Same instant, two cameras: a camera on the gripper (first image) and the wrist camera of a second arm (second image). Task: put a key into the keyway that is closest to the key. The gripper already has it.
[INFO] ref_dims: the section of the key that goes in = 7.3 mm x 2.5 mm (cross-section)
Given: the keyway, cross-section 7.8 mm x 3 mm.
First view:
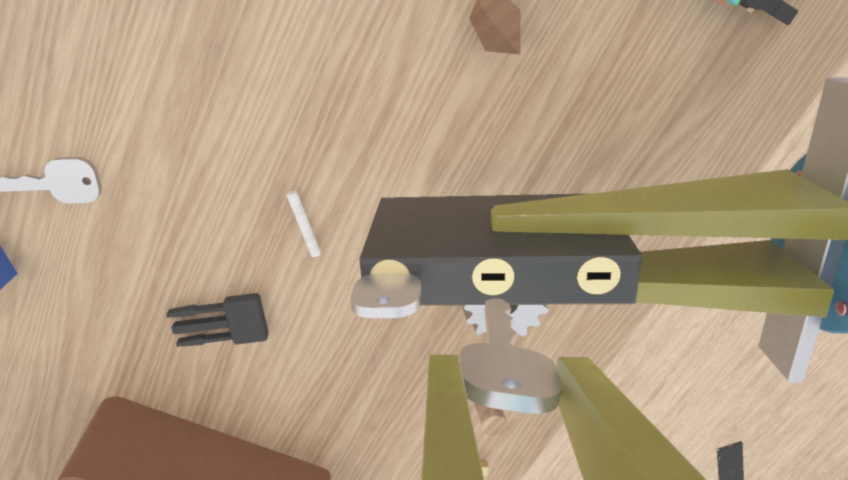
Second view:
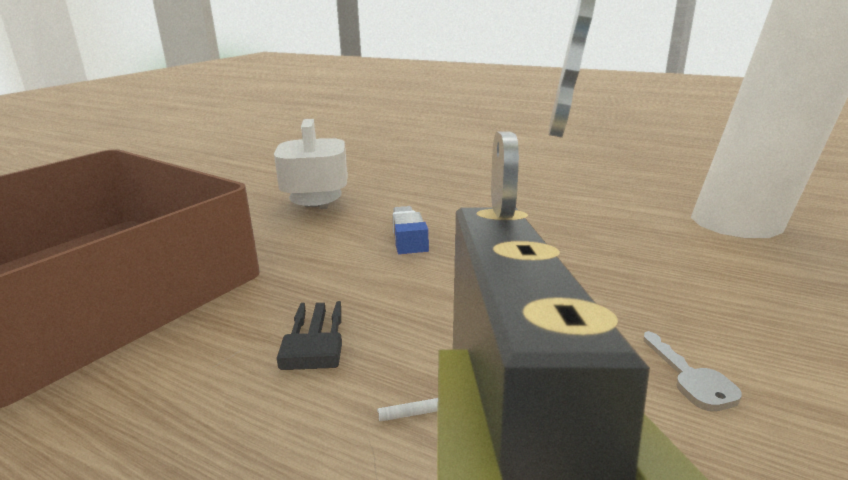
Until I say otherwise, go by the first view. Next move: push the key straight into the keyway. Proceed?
Not yet. Tilt the key's back end 9.8° further from the camera, pivoting on its tip. Twist it 8.5° anticlockwise, as seen from its back end. Shift the key 4.3 mm further from the camera. Then push it straight in.
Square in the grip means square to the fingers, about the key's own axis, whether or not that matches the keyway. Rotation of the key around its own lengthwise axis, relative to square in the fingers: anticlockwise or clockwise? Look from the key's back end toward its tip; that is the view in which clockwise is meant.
clockwise
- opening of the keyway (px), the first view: x=493, y=277
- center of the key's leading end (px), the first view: x=497, y=302
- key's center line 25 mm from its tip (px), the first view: x=503, y=341
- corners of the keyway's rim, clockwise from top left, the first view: x=481, y=273, x=505, y=272, x=505, y=280, x=481, y=281
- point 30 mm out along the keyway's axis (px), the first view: x=499, y=329
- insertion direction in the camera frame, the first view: [0.06, -0.42, 0.90]
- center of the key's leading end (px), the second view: x=555, y=136
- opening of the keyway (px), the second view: x=526, y=250
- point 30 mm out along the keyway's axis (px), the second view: x=534, y=98
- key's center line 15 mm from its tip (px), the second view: x=574, y=56
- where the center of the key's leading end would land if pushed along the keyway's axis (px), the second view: x=547, y=250
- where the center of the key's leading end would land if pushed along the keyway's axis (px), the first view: x=493, y=265
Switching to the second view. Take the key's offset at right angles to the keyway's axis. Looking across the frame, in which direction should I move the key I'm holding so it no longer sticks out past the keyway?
To the left.
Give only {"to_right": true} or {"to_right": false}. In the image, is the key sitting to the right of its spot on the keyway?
{"to_right": true}
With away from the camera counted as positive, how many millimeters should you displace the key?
-1.1 mm
